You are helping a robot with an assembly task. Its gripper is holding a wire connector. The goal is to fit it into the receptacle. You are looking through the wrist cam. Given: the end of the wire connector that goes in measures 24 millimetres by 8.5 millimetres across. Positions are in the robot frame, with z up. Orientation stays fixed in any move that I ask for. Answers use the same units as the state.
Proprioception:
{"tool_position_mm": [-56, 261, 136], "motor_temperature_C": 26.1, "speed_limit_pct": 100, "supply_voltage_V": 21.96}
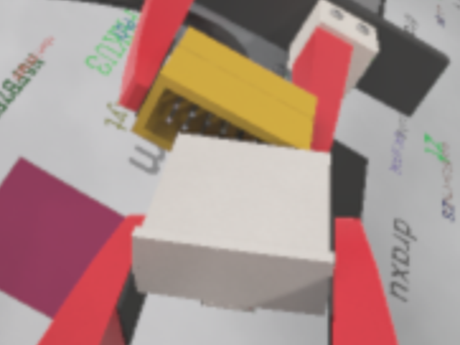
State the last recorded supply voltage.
21.96 V
